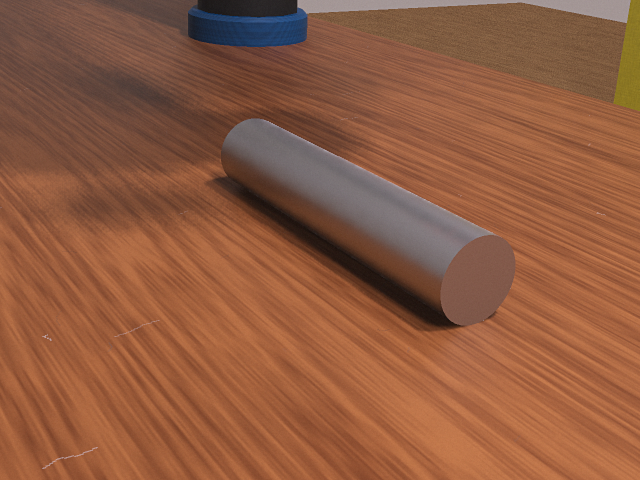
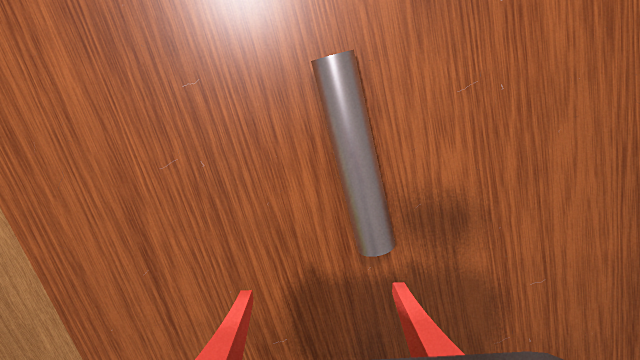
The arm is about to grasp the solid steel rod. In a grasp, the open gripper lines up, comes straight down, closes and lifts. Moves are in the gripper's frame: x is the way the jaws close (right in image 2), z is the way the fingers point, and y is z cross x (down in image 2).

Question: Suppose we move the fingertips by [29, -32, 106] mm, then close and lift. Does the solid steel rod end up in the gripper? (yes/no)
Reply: yes

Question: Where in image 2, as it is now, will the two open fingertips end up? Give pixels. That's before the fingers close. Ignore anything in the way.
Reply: [313, 163] and [402, 158]

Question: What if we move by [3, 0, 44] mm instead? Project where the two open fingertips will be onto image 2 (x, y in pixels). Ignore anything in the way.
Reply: [269, 247] and [380, 242]

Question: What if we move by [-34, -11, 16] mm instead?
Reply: [183, 257] and [313, 251]

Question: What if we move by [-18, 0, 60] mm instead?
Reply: [238, 237] and [341, 232]

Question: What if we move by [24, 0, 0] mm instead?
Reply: [308, 291] and [447, 284]
